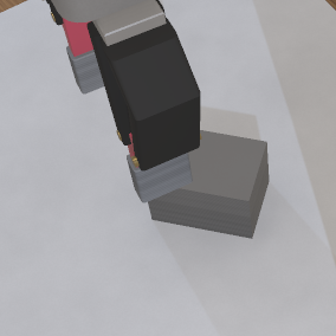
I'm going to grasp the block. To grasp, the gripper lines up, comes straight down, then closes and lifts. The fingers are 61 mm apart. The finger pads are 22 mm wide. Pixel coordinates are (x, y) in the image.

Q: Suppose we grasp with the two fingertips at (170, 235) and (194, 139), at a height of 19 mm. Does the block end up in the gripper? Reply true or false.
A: true
